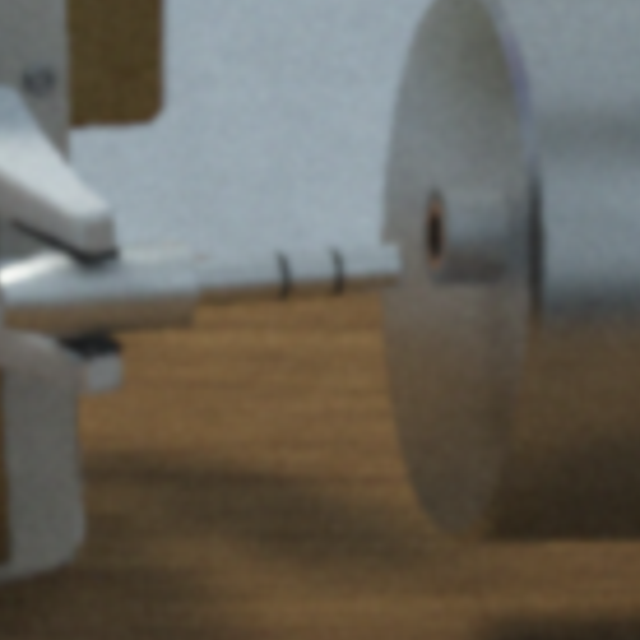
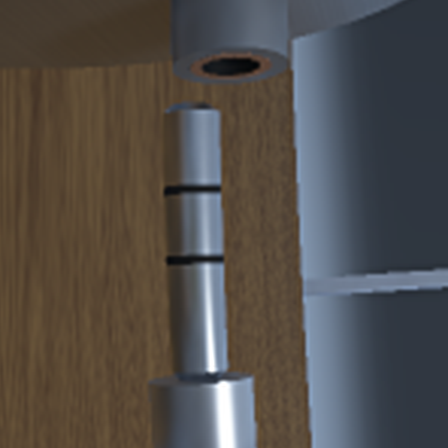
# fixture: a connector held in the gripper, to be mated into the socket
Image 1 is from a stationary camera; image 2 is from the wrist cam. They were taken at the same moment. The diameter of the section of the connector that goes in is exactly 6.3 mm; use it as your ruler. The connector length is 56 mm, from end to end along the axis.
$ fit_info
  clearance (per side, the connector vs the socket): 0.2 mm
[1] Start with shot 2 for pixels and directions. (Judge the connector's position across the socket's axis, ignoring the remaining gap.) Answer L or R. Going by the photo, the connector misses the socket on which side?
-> L

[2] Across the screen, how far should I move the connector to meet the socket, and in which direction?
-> 5 mm to the right

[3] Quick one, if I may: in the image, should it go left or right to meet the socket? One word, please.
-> right

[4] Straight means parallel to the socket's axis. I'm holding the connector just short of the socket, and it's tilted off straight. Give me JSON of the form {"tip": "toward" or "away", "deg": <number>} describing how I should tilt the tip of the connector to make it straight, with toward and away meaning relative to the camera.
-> {"tip": "away", "deg": 6.0}
